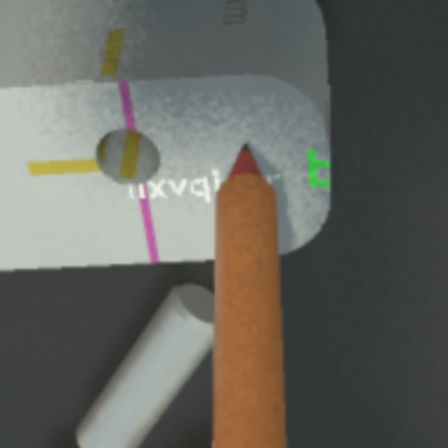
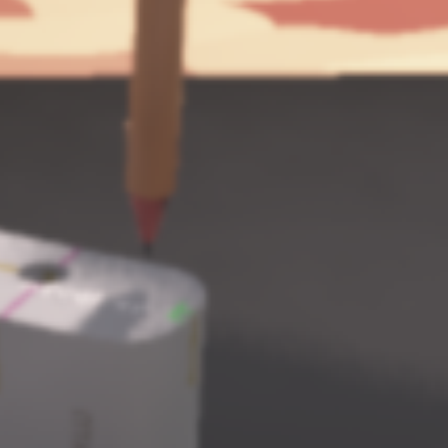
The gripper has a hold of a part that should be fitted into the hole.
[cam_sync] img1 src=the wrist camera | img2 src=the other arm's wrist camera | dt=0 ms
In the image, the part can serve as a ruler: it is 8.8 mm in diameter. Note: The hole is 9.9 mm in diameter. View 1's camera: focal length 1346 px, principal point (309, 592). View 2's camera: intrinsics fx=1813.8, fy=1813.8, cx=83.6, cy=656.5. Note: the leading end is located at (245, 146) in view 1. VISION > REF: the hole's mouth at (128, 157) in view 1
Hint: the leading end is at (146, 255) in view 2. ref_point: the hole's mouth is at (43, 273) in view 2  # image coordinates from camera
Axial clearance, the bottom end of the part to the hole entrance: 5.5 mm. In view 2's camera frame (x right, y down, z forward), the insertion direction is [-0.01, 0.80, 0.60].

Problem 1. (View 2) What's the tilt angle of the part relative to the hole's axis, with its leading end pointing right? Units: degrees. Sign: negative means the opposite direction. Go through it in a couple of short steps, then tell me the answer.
Leading end at (146, 255)
30 mm back along its center line: (155, 94)
If it were straight, that would be at (152, 91)
The difference has a component of 3.1 px right
At about 5.86 px/mm, that's 3.1 / 5.86 = 0.5 mm
Its back end leans asin(0.5 / 30) = 1° that way, so its leading end points left
Answer: -1

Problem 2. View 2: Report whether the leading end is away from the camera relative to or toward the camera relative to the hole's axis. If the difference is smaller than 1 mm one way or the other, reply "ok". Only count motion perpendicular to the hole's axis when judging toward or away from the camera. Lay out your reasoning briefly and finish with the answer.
View 2: leading end at (146, 255), hole at (43, 273)
View 1: leading end at (245, 146), hole at (128, 157)
Let g be the gap along the axis, d the offset away from view 2's camera, and s the offset to the right in view 2
s ≈ 18.7 mm
In view 2 it looks 3.2 mm out along the axis: 0.91 g + 0.42 d - 0.01 s = 3.2
In view 1 it looks -5.0 mm out along the axis: 0.55 g - 0.63 d - 0.55 s = -5.0
Solving: g = 5.4 mm, d = -3.7 mm
Answer: toward

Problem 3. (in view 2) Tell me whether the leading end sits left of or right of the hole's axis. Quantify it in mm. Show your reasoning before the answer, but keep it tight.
Leading end at (146, 255), hole at (43, 273)
Gap along the axis ≈ 5.5 mm
Pushed straight in, it lands at (145, 283)
Its miss has a component of 102.2 px right
Scale that way ≈ 5.45 px/mm
Offset = 102.2 / 5.45 = 18.8 mm
Answer: right, 18.8 mm

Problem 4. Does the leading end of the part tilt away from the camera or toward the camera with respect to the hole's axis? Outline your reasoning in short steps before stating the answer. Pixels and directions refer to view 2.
If it were straight, the part would be seen about 66° from end-on
It's seen about 63° from end-on
Its back end leans 66 - 63 = 3° toward the camera, so its leading end points away from the camera
Answer: away
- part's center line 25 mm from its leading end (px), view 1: (246, 253)
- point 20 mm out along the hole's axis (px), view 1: (116, 235)
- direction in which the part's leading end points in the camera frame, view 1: [-0.04, -0.79, 0.61]
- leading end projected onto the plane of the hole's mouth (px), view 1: (246, 125)

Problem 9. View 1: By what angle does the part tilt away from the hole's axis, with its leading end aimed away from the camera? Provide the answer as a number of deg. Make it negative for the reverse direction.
-2

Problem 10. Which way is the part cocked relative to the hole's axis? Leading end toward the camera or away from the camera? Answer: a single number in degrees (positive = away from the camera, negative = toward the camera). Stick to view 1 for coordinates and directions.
-2

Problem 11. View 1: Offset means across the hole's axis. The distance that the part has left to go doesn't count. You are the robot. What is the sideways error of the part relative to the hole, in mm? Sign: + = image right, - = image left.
+17.2 mm

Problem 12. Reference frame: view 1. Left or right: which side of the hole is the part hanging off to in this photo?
right
